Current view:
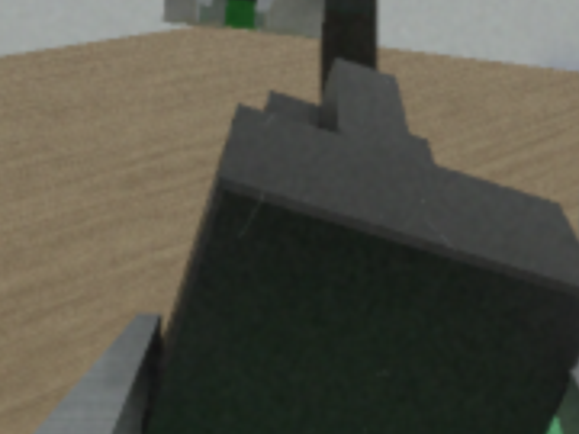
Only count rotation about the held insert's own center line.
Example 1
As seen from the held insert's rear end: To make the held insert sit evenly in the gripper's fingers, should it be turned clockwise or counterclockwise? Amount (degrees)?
18° counterclockwise
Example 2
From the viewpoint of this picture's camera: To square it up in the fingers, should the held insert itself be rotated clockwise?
No
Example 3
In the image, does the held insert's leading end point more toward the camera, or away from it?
Away
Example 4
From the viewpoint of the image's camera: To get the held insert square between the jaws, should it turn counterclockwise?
Yes
